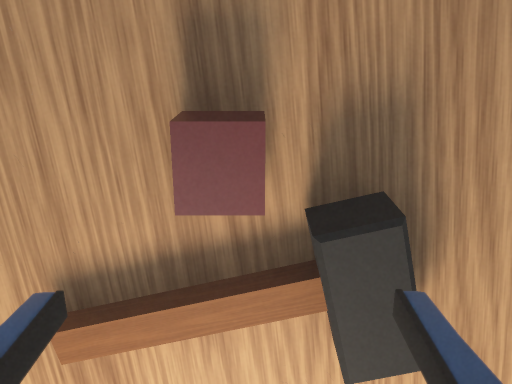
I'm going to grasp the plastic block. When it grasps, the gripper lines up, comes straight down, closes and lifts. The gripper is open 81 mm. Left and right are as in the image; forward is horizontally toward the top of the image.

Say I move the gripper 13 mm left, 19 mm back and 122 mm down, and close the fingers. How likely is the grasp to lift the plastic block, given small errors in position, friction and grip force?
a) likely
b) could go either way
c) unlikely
a

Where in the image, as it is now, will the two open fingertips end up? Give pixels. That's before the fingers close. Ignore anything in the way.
(142, 208) and (297, 207)

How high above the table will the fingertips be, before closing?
26 mm
